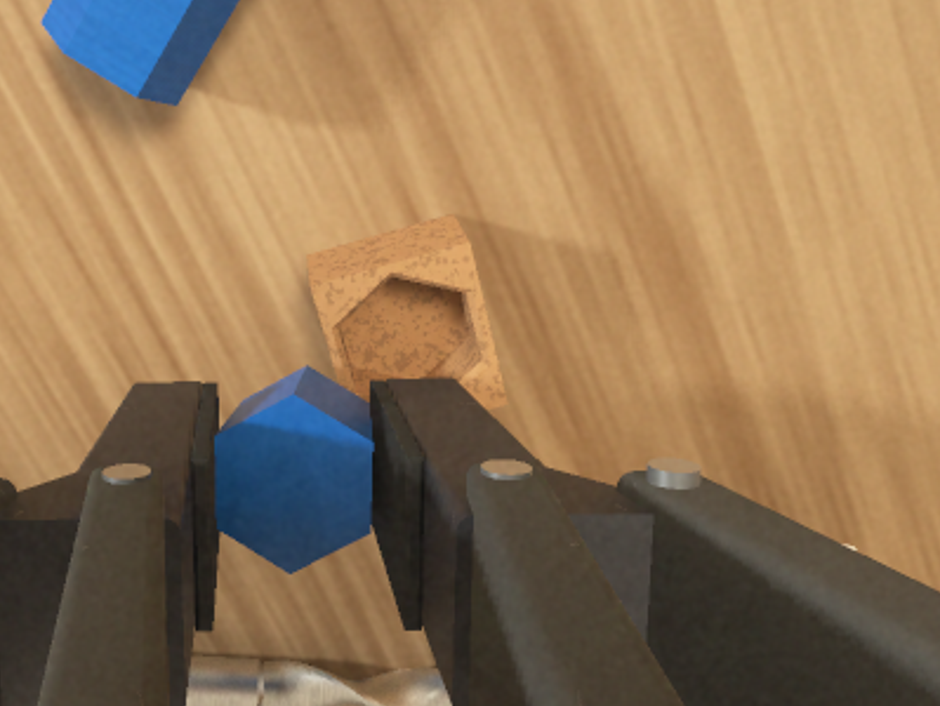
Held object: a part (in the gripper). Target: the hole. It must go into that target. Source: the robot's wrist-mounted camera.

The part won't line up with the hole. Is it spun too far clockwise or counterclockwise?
It's spun 16° too far clockwise.
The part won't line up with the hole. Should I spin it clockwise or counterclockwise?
Spin it 16° counterclockwise.
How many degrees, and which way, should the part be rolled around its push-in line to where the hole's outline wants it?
16° counterclockwise.
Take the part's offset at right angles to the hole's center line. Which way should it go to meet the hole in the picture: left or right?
Right
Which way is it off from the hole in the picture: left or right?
Left
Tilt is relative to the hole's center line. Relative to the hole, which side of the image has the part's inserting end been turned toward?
Right
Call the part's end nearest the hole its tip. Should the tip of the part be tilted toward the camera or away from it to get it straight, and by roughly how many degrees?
Toward the camera, 19°
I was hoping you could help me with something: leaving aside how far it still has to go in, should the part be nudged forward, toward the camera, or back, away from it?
forward
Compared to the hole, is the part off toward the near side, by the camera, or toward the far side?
Toward the far side, 10 mm.
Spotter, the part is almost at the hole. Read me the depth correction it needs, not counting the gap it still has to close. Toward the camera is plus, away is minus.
+10 mm
